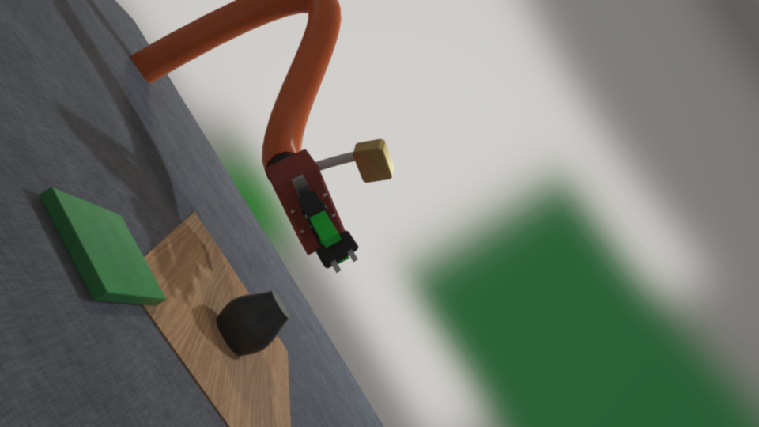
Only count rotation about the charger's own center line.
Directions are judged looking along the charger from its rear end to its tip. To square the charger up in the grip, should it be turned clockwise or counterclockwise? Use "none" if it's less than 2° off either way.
Counterclockwise
